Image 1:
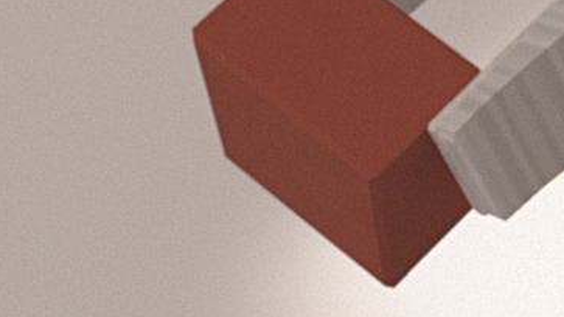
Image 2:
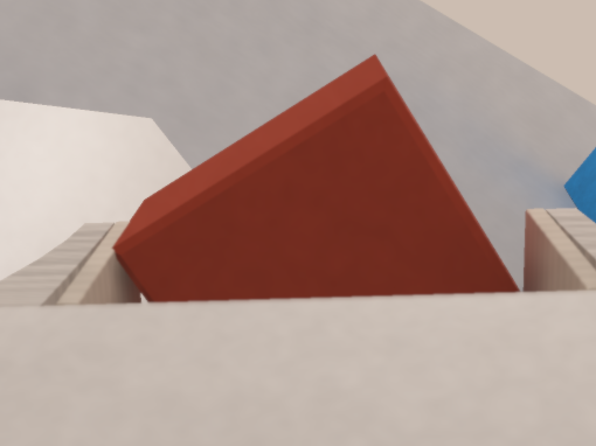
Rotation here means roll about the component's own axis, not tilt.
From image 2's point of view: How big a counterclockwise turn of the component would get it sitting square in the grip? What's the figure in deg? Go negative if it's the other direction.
-30
